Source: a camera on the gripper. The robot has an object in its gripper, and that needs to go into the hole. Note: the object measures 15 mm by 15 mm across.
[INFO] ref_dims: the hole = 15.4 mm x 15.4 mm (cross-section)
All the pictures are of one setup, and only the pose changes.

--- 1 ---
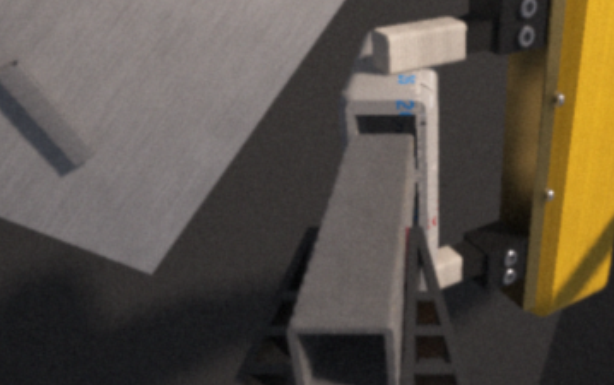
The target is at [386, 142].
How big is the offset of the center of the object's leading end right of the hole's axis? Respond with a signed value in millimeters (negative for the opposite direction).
0.0
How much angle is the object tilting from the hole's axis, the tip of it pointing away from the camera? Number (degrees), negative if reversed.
0.0

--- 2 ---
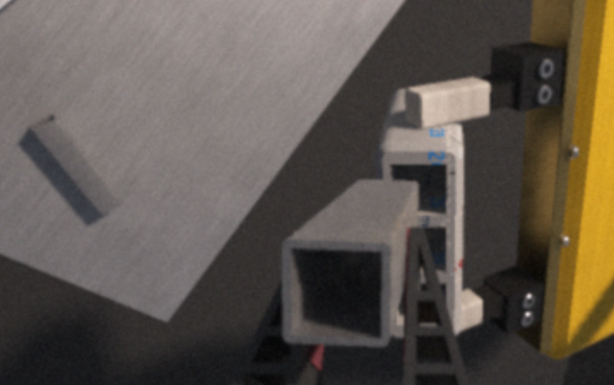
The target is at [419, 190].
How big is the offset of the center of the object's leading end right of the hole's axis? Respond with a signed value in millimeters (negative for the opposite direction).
-7.4
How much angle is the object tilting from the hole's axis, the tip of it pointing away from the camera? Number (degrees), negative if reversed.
15.8
